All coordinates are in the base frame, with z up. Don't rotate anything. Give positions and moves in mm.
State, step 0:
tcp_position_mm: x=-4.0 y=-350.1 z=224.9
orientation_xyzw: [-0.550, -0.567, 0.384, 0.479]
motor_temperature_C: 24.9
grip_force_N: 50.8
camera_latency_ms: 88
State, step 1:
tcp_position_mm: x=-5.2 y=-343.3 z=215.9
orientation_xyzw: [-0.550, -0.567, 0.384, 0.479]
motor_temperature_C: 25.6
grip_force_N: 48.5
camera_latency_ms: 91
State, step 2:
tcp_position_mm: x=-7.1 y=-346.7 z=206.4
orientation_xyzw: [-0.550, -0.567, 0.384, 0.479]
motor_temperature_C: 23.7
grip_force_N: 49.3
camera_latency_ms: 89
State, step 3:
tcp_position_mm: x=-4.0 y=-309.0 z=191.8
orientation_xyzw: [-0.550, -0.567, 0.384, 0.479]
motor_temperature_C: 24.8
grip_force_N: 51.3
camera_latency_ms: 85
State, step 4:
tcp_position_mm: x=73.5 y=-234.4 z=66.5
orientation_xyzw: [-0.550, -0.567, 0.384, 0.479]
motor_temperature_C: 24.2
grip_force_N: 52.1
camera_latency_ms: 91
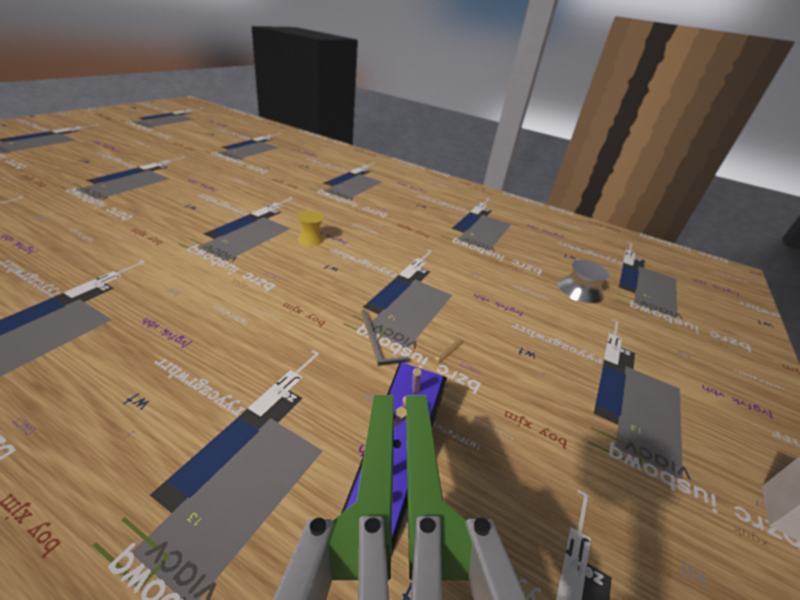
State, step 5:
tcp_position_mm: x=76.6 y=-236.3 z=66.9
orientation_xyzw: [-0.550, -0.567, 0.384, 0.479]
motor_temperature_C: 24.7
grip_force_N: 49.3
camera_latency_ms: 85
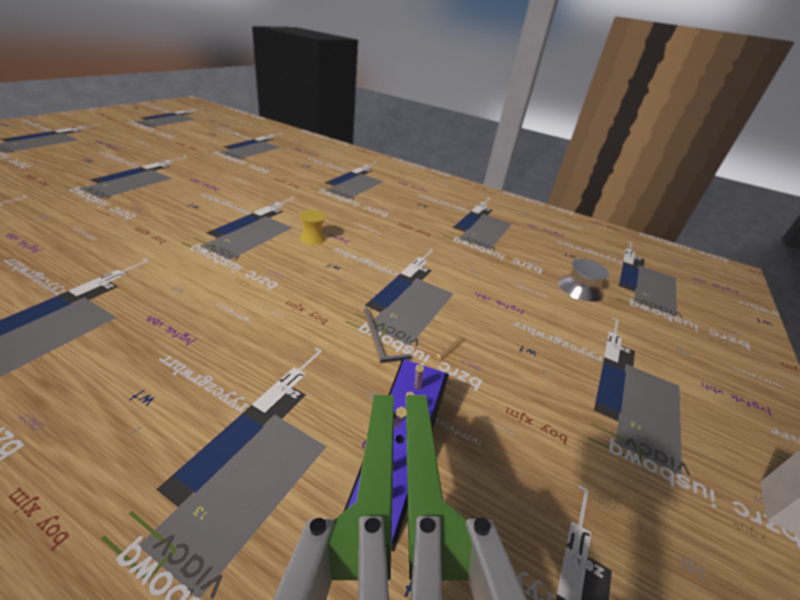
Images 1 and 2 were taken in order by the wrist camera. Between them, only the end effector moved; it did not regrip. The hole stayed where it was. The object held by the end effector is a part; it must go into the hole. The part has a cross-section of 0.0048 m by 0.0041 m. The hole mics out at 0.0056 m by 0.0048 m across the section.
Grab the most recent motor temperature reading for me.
24.7 C
